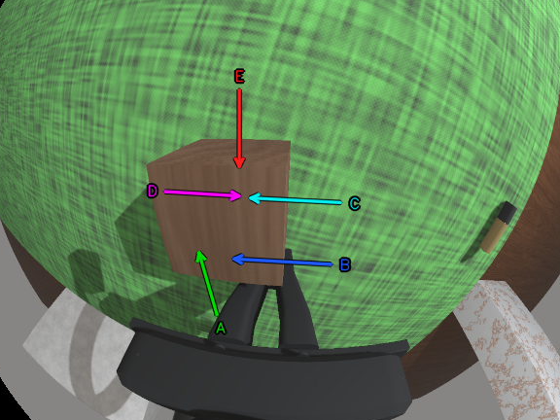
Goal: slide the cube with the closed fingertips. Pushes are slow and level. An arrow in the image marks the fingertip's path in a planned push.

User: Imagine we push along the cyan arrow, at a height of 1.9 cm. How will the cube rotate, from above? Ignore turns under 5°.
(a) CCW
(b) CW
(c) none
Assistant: c
